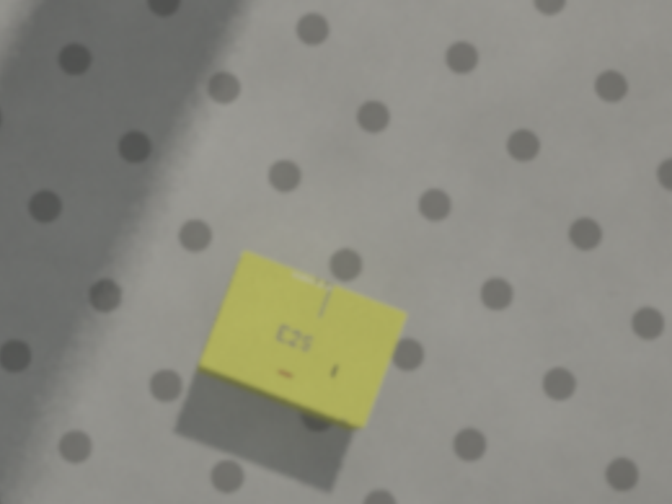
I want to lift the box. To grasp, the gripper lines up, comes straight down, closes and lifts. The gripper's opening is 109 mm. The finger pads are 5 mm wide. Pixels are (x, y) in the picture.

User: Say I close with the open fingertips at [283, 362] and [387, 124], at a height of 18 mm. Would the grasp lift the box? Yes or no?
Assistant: No
